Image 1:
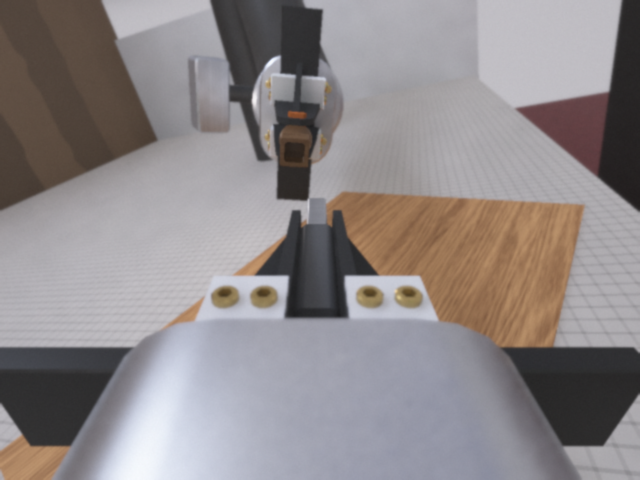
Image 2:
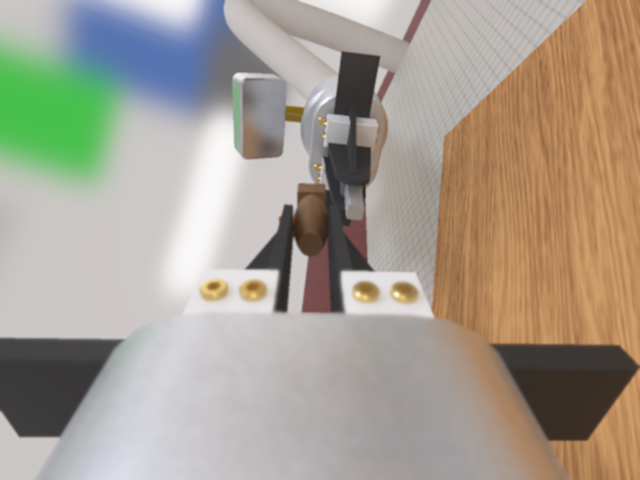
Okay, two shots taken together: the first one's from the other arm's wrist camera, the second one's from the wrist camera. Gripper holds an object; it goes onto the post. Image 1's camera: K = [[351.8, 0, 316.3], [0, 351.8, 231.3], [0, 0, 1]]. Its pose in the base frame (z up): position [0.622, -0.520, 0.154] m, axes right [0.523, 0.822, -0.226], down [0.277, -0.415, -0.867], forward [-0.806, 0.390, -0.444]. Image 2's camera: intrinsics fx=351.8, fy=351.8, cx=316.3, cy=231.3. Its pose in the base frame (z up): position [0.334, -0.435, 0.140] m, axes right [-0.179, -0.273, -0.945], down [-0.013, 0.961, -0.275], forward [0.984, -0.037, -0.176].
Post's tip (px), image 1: [316, 206]
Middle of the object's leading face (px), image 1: [294, 152]
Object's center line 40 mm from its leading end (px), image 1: [296, 132]
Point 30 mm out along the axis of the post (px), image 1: [316, 181]
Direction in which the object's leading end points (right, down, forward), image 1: [0.03, 0.46, -0.89]
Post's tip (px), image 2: [355, 212]
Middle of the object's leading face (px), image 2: [311, 195]
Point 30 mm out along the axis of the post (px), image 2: [359, 247]
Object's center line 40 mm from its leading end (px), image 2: [310, 243]
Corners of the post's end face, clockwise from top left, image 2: [348, 204], [364, 206], [362, 220], [345, 218]
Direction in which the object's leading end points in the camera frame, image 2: [-0.01, -0.50, 0.86]
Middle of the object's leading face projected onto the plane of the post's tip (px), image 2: [312, 189]
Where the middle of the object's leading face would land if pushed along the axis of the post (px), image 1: [293, 157]
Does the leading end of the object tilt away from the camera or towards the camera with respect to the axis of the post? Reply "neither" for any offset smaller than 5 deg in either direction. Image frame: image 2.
neither
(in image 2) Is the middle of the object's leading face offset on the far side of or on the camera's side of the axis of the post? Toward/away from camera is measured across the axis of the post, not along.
Camera's side
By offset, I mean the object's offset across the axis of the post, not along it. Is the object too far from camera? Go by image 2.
No
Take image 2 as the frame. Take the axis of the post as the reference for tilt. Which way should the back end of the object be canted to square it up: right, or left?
It should be canted left.
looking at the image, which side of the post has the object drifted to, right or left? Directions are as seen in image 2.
left
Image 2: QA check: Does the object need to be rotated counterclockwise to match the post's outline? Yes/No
No
